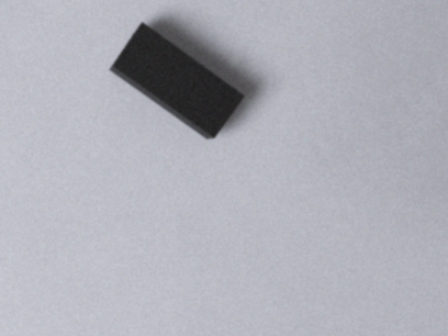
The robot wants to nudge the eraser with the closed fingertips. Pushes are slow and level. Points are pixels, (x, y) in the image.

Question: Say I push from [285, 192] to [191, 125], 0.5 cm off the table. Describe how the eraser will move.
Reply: It slides, and turns clockwise by about 15° (seen from above).
